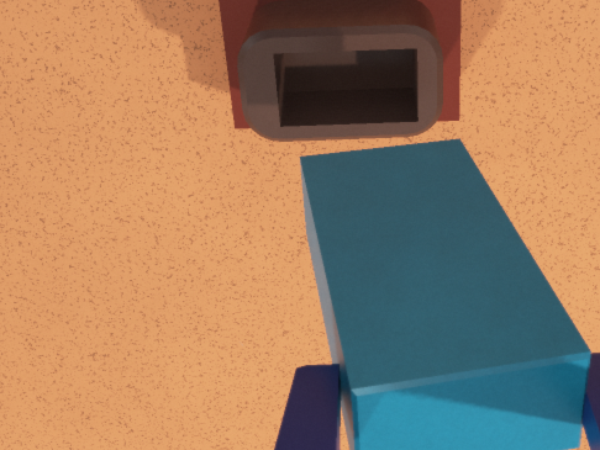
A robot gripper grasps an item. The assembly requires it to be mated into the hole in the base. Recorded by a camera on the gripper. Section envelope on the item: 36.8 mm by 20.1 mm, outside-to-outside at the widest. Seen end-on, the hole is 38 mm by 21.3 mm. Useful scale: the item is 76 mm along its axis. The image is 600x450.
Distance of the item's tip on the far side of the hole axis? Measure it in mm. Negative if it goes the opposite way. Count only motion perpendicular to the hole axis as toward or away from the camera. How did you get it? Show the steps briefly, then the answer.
Tip at [381, 184], hole at [347, 88]
Gap along the axis ≈ 39.7 mm
Pushed straight in, it lands at [378, 113]
Its miss has a component of 25.6 px away from the camera
Scale that way ≈ 3.38 px/mm
Offset = 25.6 / 3.38 = 7.6 mm
Answer: 7.6
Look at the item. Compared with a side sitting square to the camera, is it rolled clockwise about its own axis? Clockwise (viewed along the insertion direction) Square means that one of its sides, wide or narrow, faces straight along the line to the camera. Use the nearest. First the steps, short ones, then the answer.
Across its tip, its midline runs from [305, 193] to [455, 175]
Square to the camera, that would run from [310, 211] to [452, 157]
So it's rolled about 17° clockwise
Answer: yes
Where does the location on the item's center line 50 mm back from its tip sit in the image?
[433, 317]
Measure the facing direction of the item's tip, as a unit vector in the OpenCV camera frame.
[-0.20, -0.46, 0.87]
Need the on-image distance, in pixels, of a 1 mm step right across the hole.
3.7
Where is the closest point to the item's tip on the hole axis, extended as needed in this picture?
[345, 155]
